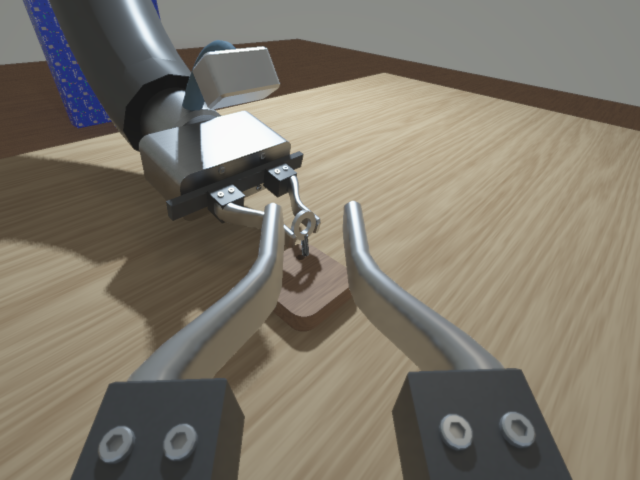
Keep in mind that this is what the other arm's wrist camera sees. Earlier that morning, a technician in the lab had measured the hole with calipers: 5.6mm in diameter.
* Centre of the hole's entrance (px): (300, 257)
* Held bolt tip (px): (305, 254)
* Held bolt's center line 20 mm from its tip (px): (303, 229)
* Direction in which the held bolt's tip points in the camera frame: [0.03, 0.83, 0.55]
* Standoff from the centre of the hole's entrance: 1.8 mm
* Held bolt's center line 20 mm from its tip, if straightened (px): (306, 230)
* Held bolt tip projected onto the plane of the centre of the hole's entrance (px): (305, 256)
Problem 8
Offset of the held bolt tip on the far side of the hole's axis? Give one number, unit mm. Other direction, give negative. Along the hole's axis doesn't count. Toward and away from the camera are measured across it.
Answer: 0.7
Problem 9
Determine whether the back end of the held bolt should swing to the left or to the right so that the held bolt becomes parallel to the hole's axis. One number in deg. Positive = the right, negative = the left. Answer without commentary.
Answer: 5
